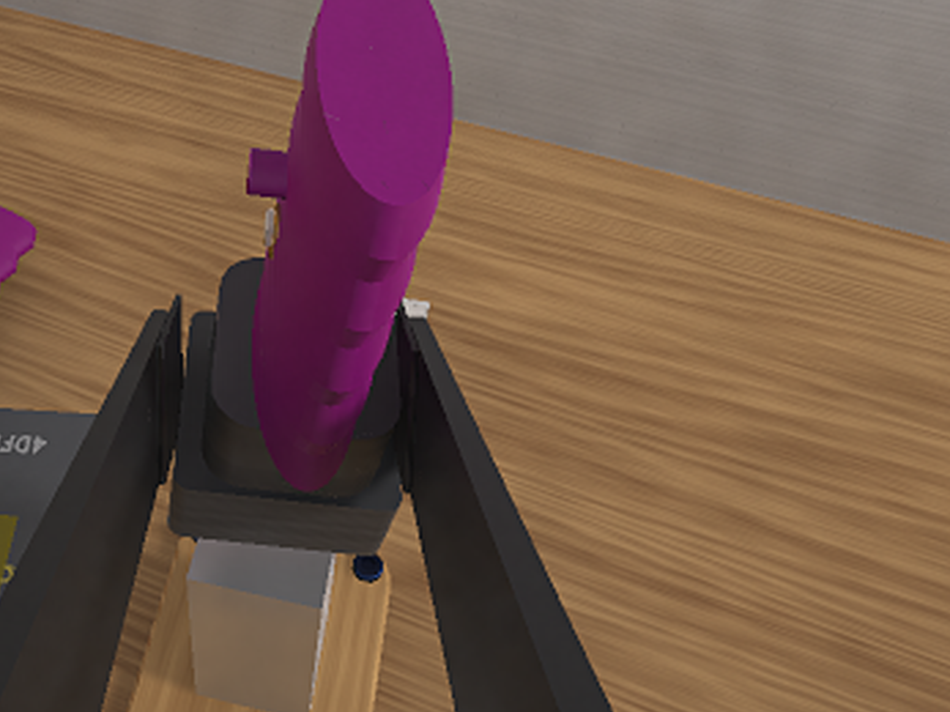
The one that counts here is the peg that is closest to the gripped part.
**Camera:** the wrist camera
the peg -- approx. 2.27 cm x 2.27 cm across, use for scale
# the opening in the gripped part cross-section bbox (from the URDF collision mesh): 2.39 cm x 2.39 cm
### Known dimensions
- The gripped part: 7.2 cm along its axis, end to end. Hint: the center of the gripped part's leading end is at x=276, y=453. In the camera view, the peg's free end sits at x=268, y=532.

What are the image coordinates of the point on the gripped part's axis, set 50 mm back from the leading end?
x=340, y=221
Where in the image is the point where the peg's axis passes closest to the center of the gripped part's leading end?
x=271, y=443
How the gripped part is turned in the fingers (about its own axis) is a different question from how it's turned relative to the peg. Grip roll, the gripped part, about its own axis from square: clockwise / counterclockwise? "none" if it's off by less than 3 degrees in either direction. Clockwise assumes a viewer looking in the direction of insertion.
none
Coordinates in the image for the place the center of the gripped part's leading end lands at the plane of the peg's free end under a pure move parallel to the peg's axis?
x=272, y=542
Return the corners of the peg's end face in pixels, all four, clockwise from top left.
x=220, y=464, x=345, y=489, x=322, y=609, x=186, y=578
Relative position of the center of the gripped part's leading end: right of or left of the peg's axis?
right
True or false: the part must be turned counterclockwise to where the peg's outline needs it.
False
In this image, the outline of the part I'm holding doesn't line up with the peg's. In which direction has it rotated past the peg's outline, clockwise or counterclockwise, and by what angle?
Counterclockwise, 11°.
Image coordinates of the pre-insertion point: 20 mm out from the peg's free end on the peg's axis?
x=270, y=468
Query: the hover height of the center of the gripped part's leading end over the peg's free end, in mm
26.7 mm
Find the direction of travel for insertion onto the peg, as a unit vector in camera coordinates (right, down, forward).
[0.01, 0.69, 0.72]
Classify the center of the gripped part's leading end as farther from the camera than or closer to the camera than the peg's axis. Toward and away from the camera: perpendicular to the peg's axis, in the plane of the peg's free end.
closer
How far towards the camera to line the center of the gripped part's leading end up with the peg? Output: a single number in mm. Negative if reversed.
-1.8
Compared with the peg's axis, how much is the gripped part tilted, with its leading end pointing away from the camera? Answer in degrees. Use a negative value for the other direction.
1
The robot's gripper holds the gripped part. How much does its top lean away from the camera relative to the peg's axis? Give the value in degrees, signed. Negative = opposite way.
-1
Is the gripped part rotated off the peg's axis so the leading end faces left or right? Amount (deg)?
left, 7 degrees
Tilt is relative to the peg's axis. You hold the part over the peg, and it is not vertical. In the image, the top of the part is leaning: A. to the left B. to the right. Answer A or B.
B
